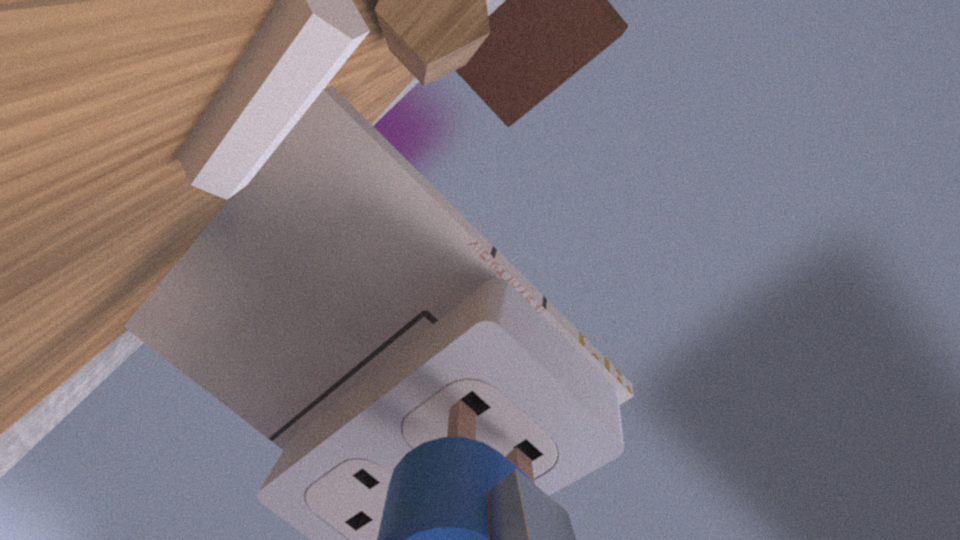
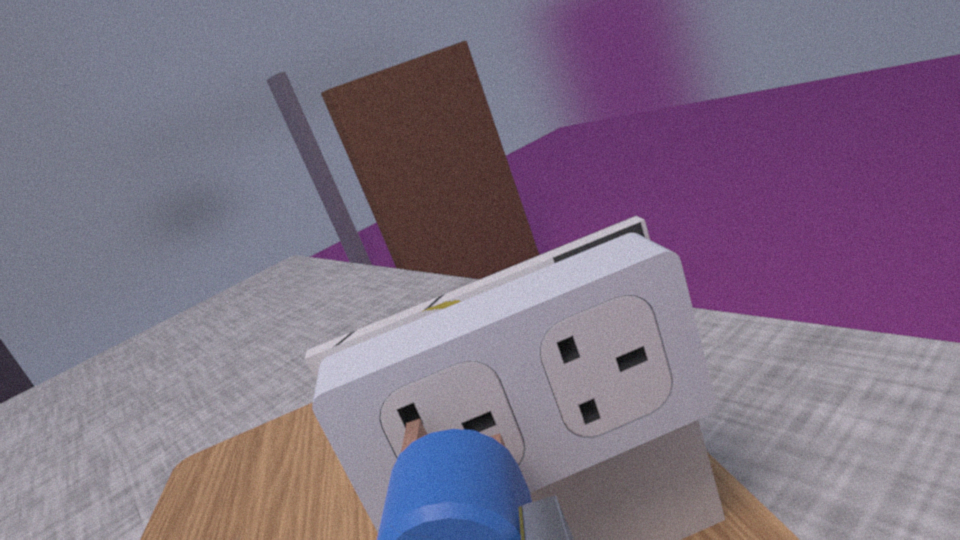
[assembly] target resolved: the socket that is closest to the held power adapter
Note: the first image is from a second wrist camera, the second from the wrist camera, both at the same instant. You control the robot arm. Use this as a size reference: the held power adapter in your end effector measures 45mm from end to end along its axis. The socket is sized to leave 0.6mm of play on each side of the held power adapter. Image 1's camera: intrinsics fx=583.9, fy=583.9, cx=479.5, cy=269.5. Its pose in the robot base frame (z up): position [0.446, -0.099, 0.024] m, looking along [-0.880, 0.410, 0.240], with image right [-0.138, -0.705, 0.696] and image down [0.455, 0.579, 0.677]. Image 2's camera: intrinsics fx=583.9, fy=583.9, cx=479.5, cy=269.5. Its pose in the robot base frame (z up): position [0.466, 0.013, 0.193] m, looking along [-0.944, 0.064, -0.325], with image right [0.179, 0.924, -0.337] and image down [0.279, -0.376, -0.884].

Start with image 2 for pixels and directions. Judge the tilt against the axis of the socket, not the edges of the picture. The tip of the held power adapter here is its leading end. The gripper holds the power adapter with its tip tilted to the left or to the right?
The tip is tilted to the right.
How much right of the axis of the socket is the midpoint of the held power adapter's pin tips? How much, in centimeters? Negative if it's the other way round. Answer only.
0.14
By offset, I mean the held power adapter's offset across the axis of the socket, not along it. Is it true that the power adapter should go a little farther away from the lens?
No
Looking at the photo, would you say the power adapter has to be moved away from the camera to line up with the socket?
No
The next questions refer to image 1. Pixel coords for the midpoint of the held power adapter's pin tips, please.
(467, 453)
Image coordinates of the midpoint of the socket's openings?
(478, 442)
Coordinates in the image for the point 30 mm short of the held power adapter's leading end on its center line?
(464, 535)
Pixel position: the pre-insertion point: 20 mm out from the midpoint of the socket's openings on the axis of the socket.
(467, 497)
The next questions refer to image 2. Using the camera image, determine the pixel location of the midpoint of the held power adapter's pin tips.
(464, 449)
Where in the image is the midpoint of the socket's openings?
(454, 434)
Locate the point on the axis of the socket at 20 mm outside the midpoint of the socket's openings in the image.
(465, 476)
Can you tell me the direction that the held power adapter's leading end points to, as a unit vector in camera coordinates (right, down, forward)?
[0.00, -0.34, 0.94]
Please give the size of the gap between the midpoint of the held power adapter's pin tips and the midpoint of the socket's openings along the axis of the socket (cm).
0.55 cm
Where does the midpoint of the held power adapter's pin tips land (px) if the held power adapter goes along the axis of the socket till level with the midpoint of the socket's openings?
(461, 438)
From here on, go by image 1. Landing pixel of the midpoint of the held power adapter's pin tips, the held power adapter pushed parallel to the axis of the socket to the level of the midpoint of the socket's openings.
(470, 439)
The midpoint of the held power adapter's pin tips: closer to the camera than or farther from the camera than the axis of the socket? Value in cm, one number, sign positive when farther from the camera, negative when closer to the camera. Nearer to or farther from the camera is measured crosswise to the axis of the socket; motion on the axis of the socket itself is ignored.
-0.05
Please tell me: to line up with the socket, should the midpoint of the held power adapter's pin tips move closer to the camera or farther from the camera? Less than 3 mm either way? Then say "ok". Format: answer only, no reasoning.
ok
